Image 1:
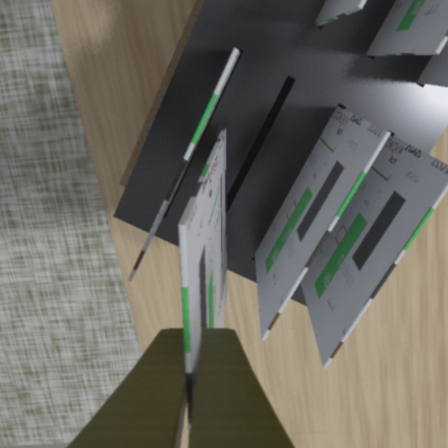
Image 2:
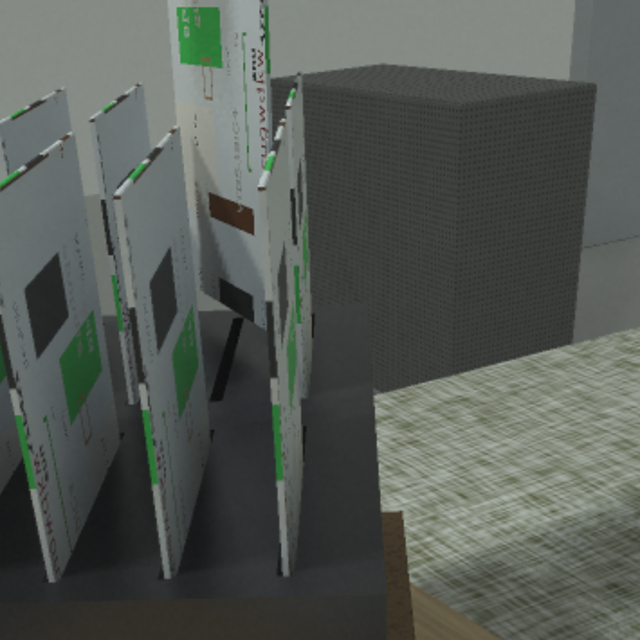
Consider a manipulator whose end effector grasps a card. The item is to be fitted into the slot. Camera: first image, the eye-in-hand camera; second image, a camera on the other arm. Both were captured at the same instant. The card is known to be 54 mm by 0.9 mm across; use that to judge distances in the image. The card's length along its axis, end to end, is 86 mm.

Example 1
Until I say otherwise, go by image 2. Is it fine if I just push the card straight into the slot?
Not yet. Twist the card 27° clockwise, as seen from its back end. Shift the card 1 mm left and 17 mm closer to the camera. Then push it straight in.
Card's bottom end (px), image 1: (225, 217)
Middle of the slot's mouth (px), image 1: (247, 163)
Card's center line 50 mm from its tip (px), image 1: (210, 288)
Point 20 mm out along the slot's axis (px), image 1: (248, 178)
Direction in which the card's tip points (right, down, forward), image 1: [0.05, -0.40, 0.92]
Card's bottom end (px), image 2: (230, 307)
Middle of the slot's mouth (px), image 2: (228, 355)
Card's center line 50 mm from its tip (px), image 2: (216, 60)
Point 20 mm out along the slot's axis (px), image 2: (220, 261)
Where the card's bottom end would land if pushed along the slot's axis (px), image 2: (232, 331)
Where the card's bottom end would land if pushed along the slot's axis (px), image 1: (225, 211)
